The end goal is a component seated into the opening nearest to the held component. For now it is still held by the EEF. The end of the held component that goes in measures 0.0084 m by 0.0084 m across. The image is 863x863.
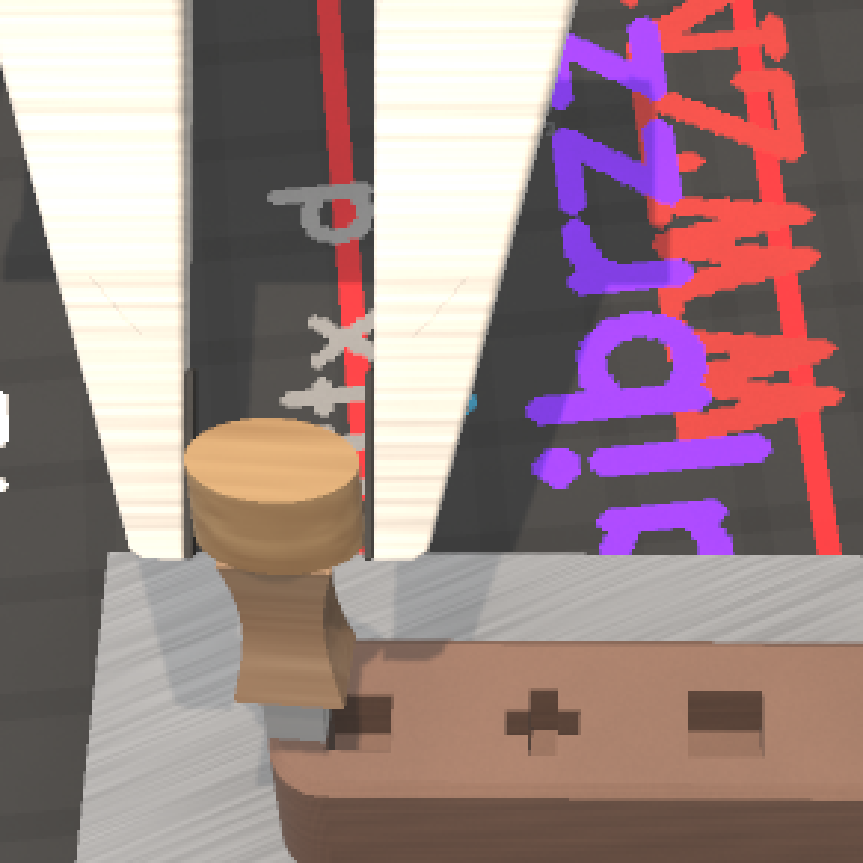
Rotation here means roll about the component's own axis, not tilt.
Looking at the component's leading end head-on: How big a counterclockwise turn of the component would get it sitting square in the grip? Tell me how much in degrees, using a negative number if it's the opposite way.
-4
